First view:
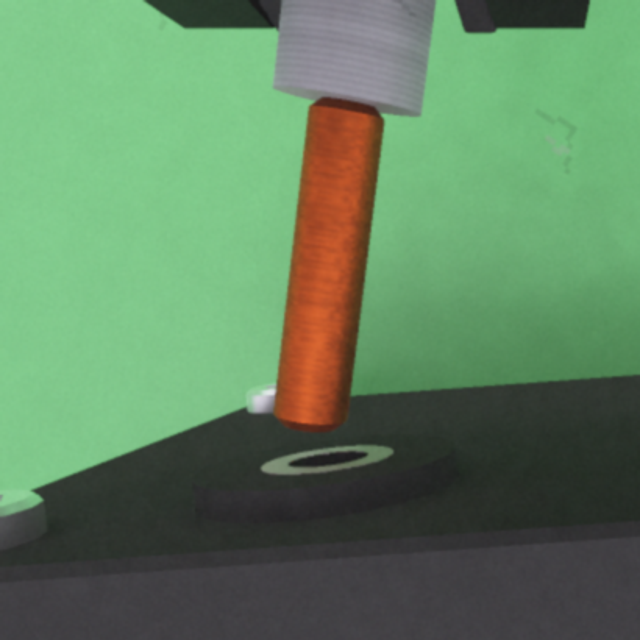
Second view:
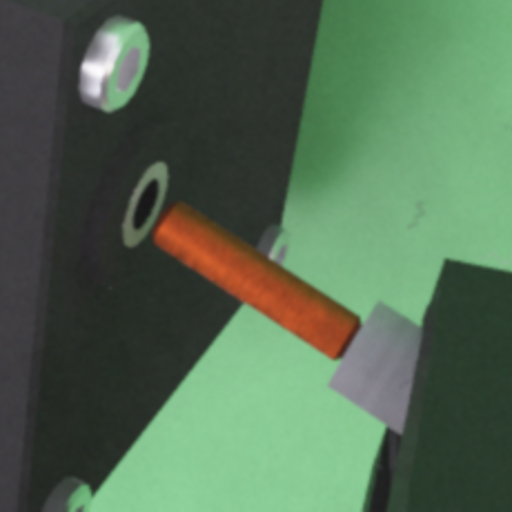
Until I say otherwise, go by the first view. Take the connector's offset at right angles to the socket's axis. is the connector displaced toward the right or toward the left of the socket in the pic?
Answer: toward the left

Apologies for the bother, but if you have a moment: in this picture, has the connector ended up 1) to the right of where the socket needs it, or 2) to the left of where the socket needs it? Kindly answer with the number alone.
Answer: 2

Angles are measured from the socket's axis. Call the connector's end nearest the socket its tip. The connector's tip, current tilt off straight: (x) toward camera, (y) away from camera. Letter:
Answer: y

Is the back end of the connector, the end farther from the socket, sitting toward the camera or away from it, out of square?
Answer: Toward the camera

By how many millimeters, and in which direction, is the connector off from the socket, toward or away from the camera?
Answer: 1 mm toward the camera

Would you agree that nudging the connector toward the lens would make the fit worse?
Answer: Yes

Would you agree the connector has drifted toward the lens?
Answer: Yes

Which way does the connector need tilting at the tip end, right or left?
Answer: Right

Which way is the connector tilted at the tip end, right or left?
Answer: Left
